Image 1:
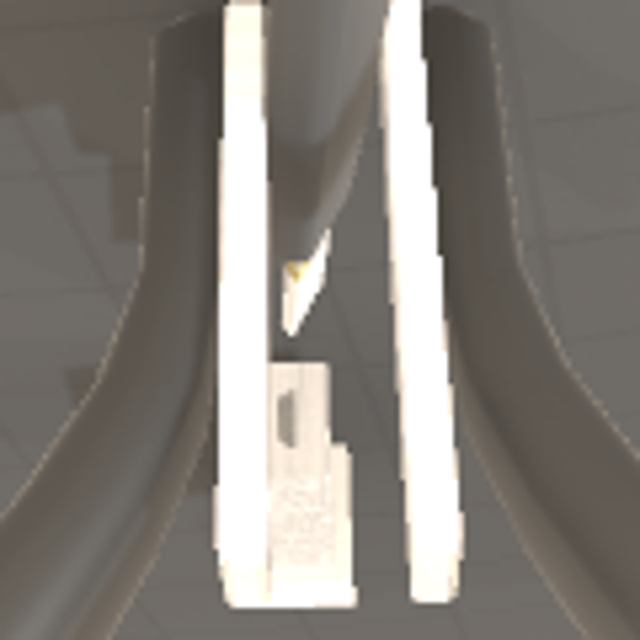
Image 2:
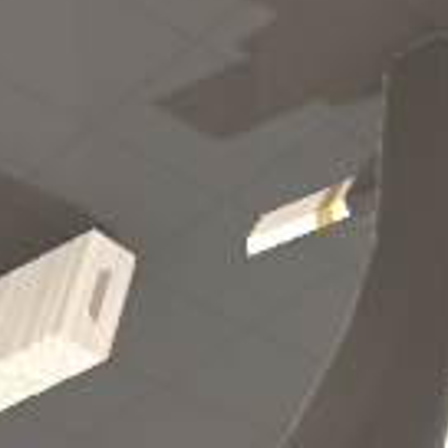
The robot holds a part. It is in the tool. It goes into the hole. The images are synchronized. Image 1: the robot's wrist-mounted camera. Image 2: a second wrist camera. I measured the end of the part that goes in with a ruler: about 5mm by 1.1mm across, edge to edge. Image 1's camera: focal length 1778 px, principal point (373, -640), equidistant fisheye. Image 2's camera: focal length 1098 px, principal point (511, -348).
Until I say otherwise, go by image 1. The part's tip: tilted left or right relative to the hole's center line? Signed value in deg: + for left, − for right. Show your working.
Tip at (299, 307)
30 mm back along its center line: (329, 39)
If it were straight, that would be at (284, 40)
The difference has a component of 45.5 px right
At about 18.47 px/mm, that's 45.5 / 18.47 = 2.5 mm
Its tail end leans asin(2.5 / 30) = 5° that way, so its tip points left
Final answer: 5

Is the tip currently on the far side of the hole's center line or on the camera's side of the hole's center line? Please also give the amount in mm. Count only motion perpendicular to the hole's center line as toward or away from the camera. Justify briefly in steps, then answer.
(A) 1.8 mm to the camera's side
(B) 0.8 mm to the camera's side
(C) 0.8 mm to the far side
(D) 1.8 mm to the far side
Image 1: tip at (299, 307), hole at (287, 418)
Image 2: tip at (257, 232), hole at (99, 292)
Let g be the gap along the axis, d the offset away from image 1's camera, and s the offset to the right in image 1
s ≈ 1.5 mm
In image 1 it looks 7.7 mm out along the axis: 0.44 g + 0.9 d - 0.01 s = 7.7
In image 2 it looks 13.7 mm out along the axis: 0.69 g + 0.48 d + 0.54 s = 13.7
Solving: g = 19.3 mm, d = -0.8 mm
Final answer: B

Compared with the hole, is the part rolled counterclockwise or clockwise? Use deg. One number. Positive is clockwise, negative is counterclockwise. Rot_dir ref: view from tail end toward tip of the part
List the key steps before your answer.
Across its tip, its midline runs from (291, 303) to (307, 310)
Matched to the hole, that would run from (291, 306) to (308, 307)
So it's rolled about 26° clockwise
Final answer: 26
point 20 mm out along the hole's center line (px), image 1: (276, 292)
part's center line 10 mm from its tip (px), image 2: (348, 195)
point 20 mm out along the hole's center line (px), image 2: (255, 214)
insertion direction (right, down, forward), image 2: [-0.81, 0.52, 0.27]
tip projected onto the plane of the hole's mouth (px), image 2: (108, 306)
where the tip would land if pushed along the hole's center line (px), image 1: (307, 425)
